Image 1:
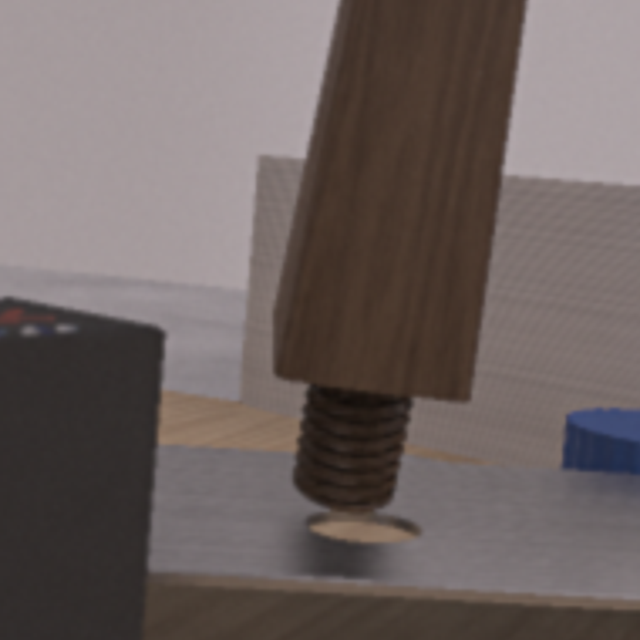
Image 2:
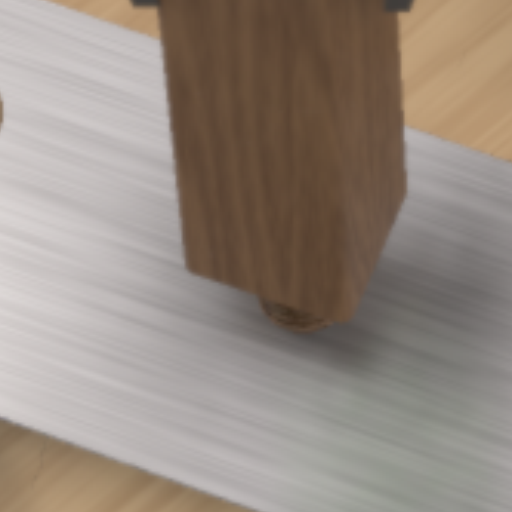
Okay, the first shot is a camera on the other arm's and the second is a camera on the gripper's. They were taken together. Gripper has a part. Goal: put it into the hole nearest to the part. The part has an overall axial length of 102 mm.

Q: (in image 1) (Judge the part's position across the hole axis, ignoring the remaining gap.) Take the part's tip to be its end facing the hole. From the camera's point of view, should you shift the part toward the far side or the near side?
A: The near side

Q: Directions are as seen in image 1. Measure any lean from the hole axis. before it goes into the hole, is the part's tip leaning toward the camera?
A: no

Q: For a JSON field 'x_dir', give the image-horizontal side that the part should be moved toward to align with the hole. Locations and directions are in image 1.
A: right

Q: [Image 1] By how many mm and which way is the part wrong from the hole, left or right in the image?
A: 3.4 mm left

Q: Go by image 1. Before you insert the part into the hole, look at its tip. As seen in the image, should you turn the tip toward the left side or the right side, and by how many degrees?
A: The right side, 5 degrees

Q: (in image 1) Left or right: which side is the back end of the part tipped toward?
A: Right
